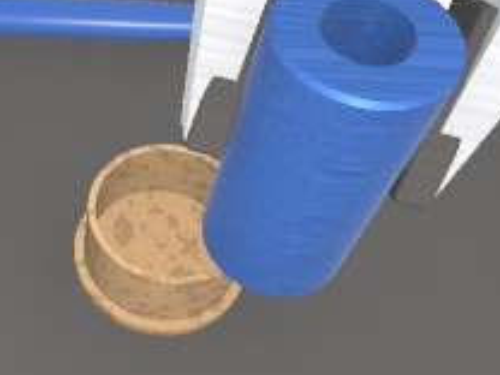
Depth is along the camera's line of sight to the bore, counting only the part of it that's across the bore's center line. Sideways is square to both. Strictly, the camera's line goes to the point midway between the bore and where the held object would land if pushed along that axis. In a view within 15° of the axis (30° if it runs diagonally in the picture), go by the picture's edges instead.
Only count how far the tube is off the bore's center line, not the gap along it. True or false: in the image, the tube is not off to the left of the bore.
True

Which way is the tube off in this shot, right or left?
It's off to the right.
